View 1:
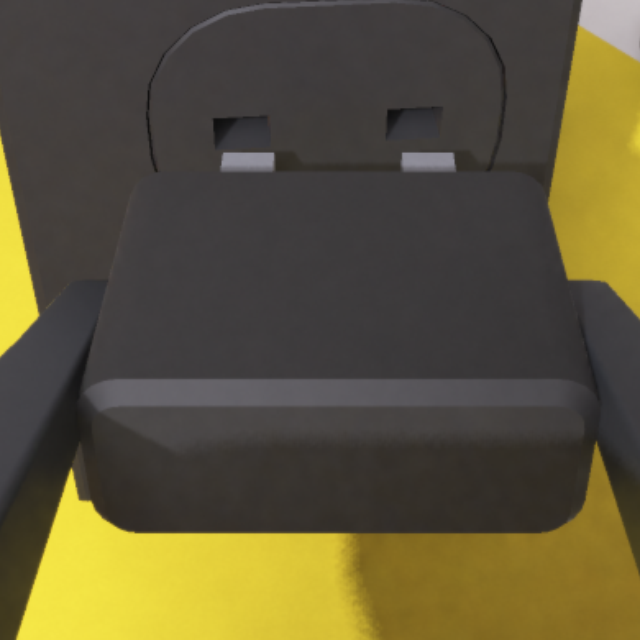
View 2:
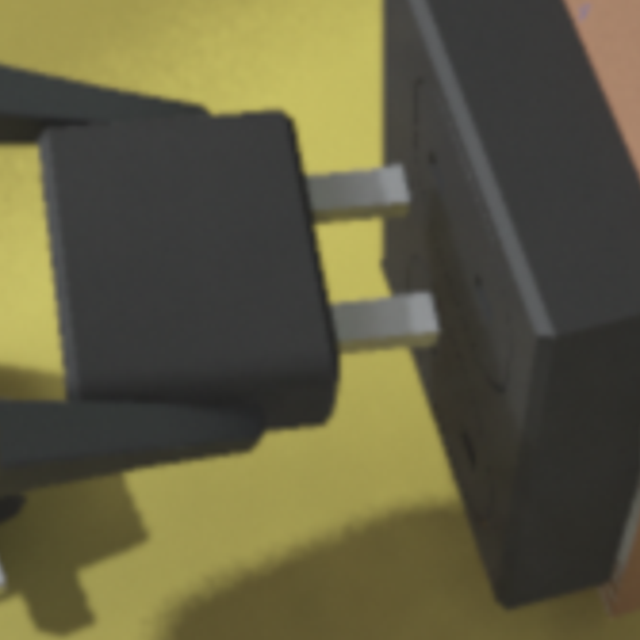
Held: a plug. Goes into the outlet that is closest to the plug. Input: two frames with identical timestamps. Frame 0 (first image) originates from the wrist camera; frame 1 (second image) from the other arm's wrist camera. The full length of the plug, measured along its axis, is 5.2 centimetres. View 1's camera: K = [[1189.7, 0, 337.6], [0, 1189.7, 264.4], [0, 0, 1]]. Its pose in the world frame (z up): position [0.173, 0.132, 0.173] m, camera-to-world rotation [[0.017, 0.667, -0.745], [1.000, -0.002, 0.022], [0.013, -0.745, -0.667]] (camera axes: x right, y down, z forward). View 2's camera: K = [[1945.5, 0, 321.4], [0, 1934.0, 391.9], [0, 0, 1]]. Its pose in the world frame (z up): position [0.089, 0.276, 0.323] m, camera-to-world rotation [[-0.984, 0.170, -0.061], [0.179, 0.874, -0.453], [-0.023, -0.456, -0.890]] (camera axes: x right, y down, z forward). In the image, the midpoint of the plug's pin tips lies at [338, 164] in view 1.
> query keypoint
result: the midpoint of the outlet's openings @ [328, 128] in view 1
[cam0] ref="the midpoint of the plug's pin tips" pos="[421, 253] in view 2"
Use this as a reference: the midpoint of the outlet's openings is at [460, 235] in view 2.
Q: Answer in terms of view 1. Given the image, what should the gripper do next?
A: Tilt the plug's back end 5.4 deg right and 6.6 deg farther from the camera, pivoting on its tip. Move the plug 1.3 mm closer to the camera. Then guide it straight in.
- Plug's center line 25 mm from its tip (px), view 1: [338, 285]
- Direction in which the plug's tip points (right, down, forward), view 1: [0.00, -0.59, 0.81]
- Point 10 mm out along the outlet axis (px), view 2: [393, 252]
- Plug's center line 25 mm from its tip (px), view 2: [248, 270]
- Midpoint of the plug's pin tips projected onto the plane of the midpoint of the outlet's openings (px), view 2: [460, 243]
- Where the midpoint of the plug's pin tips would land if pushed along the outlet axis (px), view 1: [333, 136]
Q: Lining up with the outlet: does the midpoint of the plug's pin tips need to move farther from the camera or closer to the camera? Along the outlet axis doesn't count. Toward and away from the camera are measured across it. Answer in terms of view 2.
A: Closer
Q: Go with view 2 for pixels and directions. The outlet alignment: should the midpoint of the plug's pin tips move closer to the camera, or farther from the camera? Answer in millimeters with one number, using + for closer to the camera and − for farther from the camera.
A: 0.8
